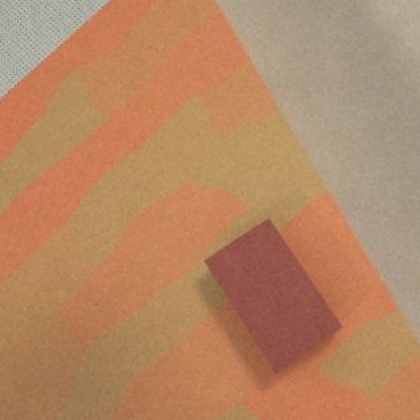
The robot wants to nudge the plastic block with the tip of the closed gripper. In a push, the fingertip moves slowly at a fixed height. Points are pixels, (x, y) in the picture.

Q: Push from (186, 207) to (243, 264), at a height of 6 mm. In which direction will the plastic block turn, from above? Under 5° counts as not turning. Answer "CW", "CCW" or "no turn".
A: no turn
